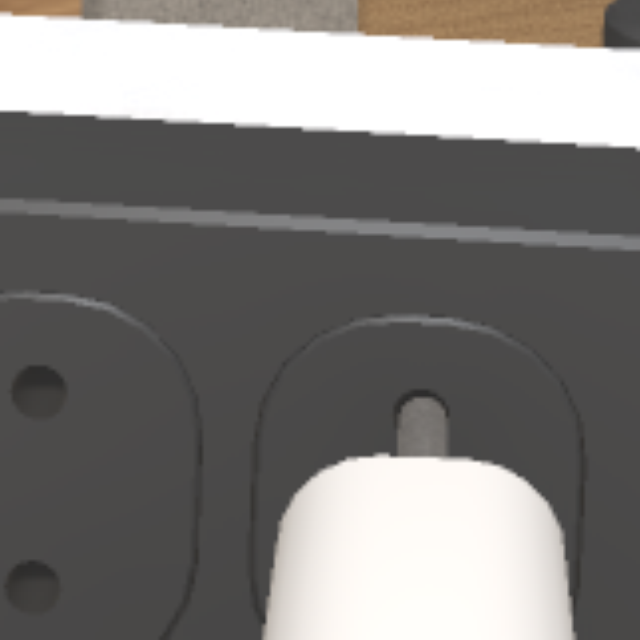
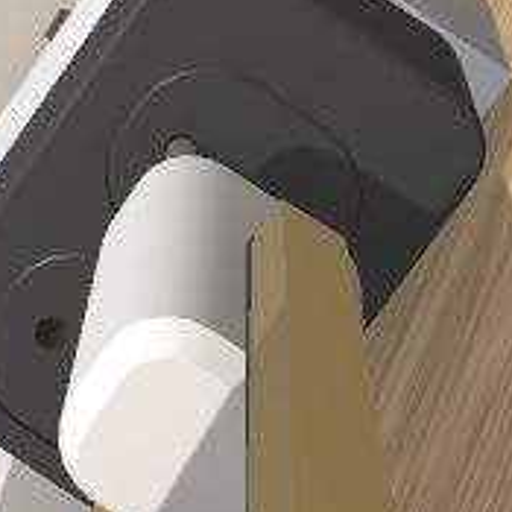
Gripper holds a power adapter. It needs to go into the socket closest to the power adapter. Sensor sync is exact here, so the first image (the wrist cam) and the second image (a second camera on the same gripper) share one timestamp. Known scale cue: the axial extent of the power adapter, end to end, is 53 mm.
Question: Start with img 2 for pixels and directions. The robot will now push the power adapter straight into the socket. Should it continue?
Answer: Yes. It's lined up and straight, so push it straight in.
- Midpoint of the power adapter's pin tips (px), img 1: (420, 518)
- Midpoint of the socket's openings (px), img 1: (416, 515)
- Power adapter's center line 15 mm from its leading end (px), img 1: (418, 619)
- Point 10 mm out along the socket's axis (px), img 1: (414, 583)
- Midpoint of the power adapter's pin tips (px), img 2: (235, 186)
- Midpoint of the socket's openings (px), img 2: (234, 186)
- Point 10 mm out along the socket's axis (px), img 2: (232, 229)
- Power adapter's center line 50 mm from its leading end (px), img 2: (217, 458)
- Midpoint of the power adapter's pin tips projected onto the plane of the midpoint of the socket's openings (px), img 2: (235, 184)
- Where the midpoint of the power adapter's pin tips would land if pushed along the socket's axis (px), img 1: (420, 515)
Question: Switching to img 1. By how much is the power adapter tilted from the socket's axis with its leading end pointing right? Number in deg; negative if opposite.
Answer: 0
